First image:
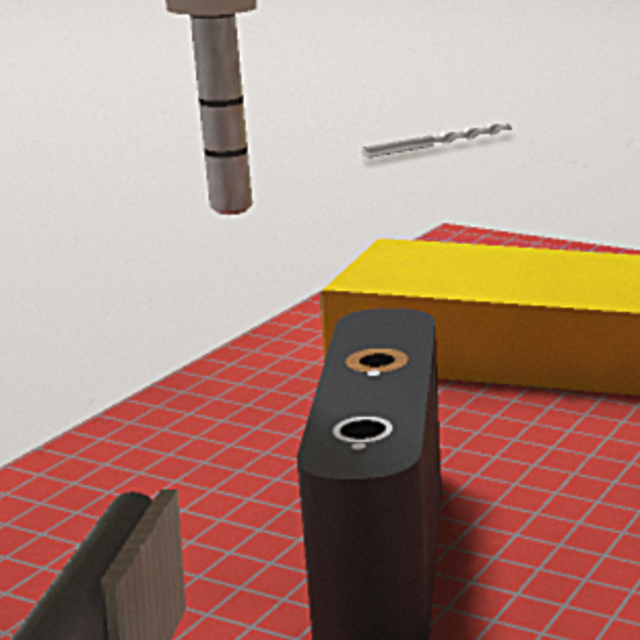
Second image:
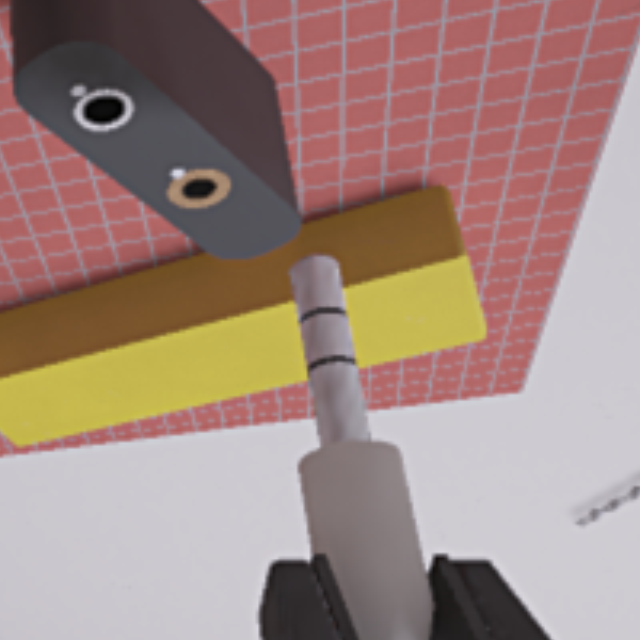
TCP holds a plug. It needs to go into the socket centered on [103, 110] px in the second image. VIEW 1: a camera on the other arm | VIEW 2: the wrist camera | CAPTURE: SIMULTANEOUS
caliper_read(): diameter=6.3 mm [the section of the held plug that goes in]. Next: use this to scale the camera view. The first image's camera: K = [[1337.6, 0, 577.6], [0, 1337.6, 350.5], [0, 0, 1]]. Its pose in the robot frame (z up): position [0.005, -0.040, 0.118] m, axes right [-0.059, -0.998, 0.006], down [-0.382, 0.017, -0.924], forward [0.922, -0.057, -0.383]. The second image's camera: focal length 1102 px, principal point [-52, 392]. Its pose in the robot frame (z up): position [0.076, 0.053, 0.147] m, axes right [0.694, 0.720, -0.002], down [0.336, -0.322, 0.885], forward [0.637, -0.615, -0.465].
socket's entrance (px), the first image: [362, 429]
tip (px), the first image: [231, 211]
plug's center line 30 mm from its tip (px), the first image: [212, 8]
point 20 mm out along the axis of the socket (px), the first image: [355, 302]
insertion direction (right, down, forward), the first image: [-0.01, 0.92, 0.38]
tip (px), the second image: [312, 263]
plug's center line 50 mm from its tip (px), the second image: [377, 615]
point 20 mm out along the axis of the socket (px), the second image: [112, 217]
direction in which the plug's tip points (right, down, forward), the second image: [0.00, -0.89, 0.47]
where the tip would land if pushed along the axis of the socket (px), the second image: [284, 109]
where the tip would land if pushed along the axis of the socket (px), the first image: [248, 381]
